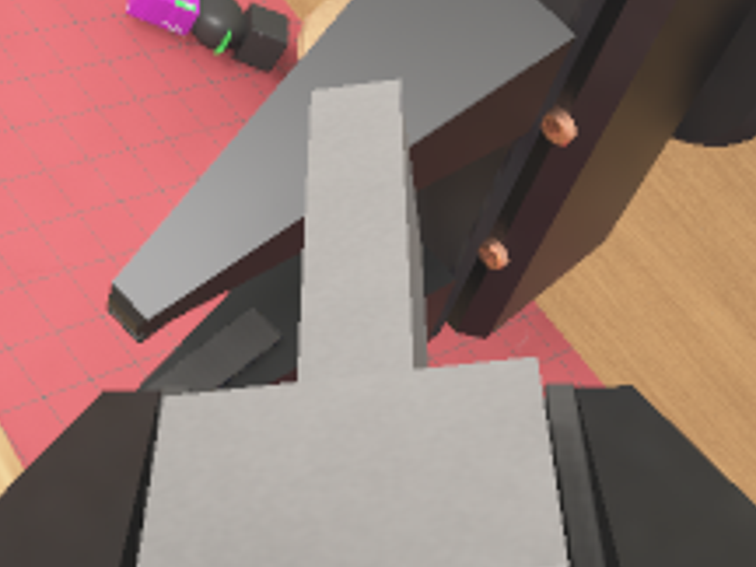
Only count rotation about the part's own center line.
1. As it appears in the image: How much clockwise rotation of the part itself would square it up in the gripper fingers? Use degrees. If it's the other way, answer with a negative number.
6.9
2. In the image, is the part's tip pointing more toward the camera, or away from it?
Away
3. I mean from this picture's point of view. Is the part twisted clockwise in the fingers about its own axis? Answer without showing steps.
No
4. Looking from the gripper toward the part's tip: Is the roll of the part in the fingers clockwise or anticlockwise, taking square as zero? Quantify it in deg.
6.9° anticlockwise
